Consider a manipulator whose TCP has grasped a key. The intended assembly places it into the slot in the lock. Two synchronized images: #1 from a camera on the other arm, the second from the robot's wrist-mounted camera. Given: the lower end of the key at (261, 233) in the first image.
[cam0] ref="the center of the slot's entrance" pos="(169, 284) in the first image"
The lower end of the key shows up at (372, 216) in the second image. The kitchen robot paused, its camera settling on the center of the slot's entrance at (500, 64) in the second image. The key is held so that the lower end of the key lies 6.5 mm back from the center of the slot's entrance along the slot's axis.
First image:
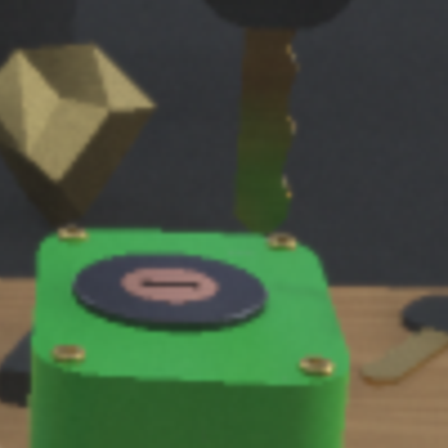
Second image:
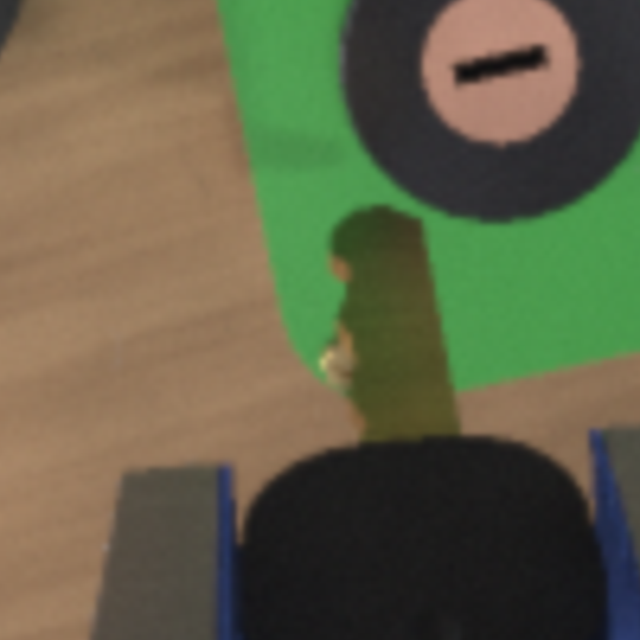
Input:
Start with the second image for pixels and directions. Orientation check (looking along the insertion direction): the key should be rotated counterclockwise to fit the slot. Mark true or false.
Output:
True
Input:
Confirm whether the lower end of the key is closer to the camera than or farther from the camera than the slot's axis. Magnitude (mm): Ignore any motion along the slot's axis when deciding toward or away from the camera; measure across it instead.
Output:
farther, 8.2 mm
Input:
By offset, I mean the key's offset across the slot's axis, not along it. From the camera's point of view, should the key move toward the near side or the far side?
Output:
Toward the near side.
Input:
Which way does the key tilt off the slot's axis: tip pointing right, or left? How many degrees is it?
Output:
left, 1°
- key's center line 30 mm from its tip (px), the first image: (272, 51)
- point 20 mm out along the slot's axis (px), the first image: (176, 165)
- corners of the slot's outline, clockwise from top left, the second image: (451, 63), (545, 43), (549, 66), (455, 86)
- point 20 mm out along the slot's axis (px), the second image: (530, 168)
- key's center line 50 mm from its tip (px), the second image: (426, 617)
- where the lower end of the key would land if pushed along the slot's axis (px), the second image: (368, 181)
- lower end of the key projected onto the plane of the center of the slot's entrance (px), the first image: (258, 270)
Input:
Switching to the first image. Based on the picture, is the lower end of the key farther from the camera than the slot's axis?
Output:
yes
